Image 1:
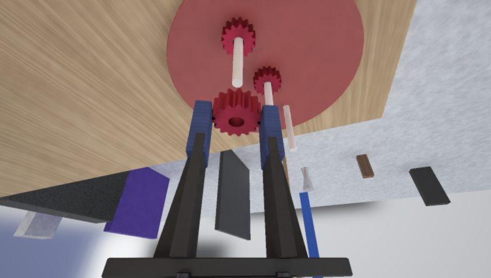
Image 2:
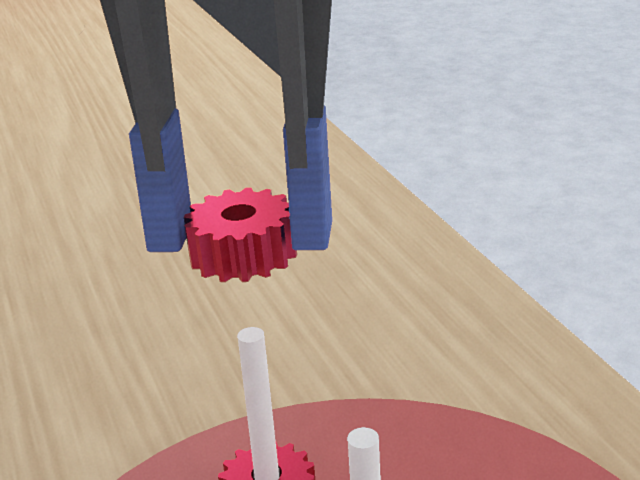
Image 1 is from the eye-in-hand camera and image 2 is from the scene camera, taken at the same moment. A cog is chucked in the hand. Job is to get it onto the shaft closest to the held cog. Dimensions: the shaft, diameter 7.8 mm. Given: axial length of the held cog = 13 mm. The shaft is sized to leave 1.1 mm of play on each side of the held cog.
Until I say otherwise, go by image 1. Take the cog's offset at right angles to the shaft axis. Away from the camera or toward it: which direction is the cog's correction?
Away from the camera.
